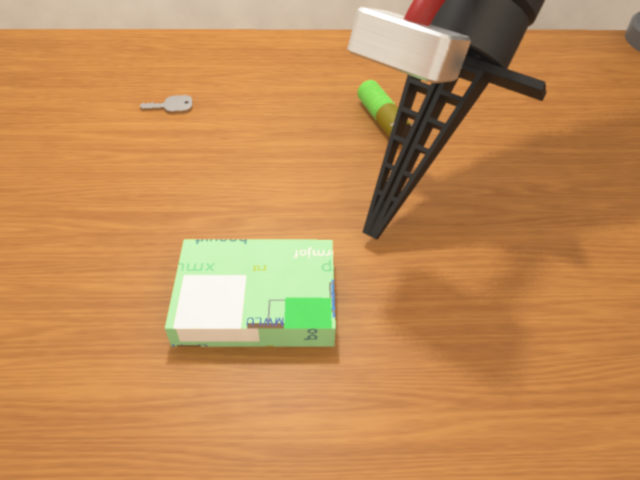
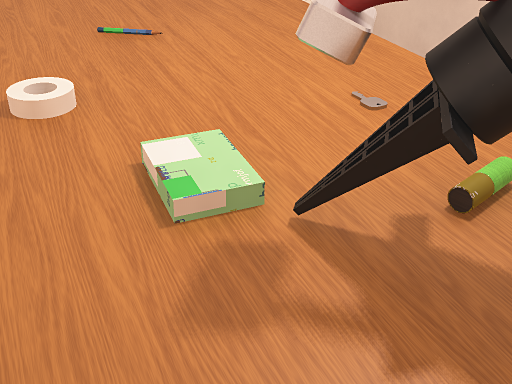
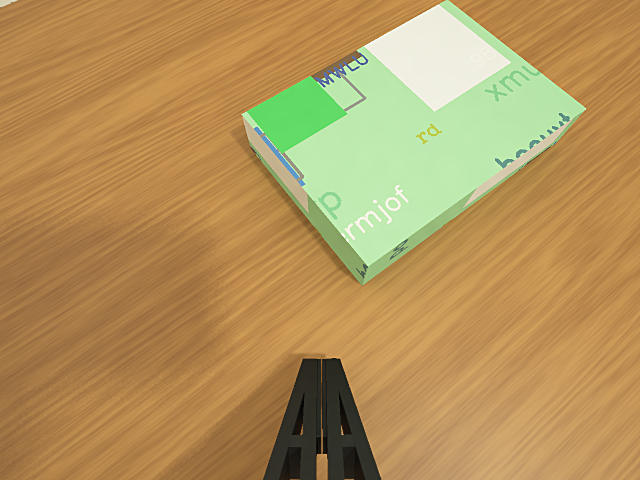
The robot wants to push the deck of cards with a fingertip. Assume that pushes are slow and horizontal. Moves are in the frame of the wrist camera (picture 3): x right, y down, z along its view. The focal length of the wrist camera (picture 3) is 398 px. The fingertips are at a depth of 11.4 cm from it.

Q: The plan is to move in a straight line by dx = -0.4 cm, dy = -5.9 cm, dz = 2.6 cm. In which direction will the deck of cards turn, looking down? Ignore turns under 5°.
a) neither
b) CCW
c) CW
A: c

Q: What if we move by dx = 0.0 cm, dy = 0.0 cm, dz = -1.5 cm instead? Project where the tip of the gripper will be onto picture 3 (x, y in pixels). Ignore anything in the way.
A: (322, 384)

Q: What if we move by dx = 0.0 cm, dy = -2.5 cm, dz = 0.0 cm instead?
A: (321, 280)

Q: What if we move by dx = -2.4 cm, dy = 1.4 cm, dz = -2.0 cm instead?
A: (219, 450)

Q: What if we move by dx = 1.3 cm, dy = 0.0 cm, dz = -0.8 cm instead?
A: (368, 375)

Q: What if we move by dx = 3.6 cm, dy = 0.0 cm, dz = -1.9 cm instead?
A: (474, 392)
